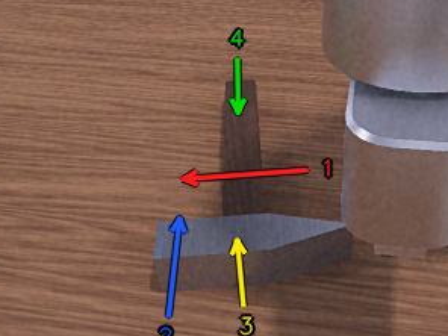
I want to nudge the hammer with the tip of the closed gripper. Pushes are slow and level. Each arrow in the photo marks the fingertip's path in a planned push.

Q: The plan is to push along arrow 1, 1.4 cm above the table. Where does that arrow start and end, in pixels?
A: From [306, 170] to [183, 179]

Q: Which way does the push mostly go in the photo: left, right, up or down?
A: left

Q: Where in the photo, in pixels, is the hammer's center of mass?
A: [238, 239]

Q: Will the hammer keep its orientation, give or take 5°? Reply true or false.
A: false
